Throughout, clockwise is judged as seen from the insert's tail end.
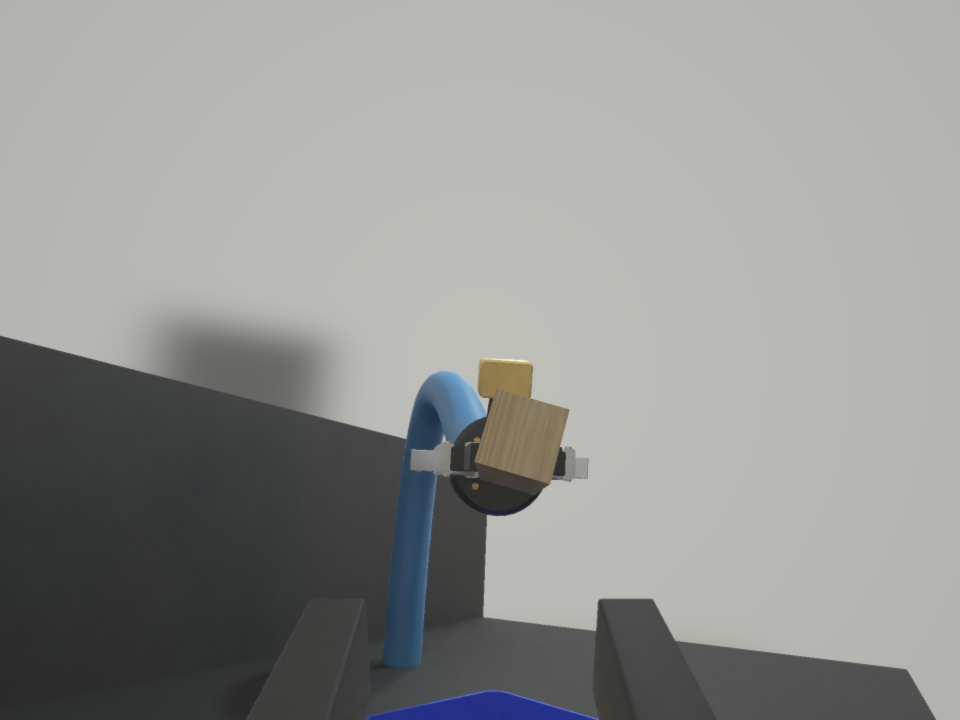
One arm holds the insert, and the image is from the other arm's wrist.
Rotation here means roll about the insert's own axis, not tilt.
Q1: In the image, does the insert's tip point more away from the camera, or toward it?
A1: toward
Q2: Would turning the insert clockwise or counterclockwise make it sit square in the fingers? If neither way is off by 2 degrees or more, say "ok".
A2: clockwise
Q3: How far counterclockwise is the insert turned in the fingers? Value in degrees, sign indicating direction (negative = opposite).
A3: 14
